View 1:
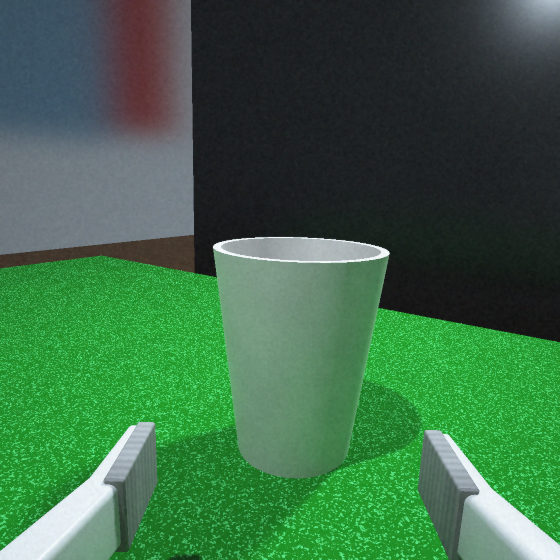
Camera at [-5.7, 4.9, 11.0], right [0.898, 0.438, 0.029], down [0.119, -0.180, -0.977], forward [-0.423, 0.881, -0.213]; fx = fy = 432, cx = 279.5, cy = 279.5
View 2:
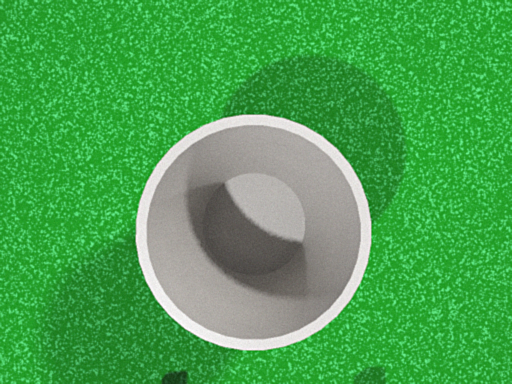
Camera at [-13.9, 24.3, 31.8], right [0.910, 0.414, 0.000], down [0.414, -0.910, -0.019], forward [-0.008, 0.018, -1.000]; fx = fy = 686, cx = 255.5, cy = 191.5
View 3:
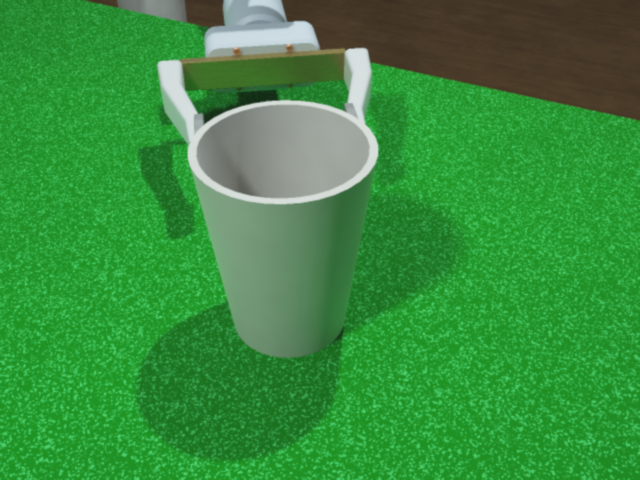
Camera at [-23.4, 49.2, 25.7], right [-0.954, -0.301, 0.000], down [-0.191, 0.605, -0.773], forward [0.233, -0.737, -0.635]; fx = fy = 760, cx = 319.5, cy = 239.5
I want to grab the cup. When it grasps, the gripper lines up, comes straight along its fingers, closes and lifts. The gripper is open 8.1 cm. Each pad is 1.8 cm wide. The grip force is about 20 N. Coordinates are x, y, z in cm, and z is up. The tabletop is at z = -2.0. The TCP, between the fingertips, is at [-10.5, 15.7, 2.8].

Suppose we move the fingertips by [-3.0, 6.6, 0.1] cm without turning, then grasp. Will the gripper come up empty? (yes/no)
no

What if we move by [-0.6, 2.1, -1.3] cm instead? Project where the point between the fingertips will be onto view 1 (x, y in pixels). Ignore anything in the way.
[296, 453]

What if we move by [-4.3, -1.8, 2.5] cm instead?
[134, 374]

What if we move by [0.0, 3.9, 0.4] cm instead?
[331, 393]

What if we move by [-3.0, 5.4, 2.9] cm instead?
[280, 309]

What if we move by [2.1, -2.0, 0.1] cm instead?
[332, 521]

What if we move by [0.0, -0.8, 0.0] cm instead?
[276, 472]

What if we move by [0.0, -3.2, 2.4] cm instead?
[234, 436]
